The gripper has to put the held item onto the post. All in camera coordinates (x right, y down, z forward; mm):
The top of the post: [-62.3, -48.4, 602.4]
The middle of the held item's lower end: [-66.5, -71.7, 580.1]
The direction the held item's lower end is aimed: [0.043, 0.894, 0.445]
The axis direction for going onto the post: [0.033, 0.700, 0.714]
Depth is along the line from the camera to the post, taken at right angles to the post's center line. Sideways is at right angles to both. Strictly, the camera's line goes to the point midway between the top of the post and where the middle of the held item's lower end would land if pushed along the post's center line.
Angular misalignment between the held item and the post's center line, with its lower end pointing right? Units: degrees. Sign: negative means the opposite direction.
-2
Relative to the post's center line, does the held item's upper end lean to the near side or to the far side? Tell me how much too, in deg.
19° to the far side
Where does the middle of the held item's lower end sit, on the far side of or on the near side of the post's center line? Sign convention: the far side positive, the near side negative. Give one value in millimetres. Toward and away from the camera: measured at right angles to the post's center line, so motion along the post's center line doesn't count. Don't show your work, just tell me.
2
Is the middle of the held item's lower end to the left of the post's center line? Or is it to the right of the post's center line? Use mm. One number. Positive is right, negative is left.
-3
